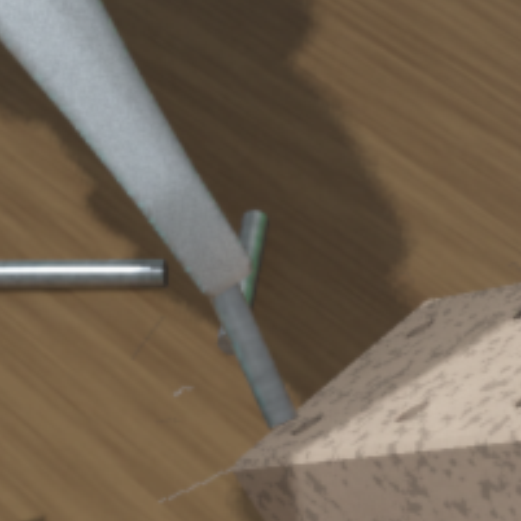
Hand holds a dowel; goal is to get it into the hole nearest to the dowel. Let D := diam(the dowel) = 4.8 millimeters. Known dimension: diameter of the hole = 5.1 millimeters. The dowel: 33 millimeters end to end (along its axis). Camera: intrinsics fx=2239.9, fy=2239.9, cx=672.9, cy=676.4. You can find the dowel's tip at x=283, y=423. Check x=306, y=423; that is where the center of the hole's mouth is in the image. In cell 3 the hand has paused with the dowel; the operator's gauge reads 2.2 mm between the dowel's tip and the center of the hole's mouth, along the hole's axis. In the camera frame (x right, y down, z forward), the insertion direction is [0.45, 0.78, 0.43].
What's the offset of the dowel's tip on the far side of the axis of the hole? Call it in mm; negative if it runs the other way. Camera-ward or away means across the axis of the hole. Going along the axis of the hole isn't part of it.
-1.1

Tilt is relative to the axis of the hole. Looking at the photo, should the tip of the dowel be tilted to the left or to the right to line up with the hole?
To the right.

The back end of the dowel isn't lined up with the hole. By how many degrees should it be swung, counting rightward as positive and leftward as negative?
-8°

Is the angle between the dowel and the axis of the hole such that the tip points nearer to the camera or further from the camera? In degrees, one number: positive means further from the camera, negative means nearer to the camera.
-17

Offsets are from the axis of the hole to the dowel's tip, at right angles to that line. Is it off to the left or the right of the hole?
left

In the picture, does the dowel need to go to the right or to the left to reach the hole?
It needs to go to the right.
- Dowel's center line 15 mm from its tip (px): x=240, y=328
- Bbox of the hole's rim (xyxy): [291, 413, 321, 433]
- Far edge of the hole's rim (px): x=303, y=419
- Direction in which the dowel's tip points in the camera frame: [0.39, 0.91, 0.13]
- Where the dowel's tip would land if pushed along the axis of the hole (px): x=291, y=435
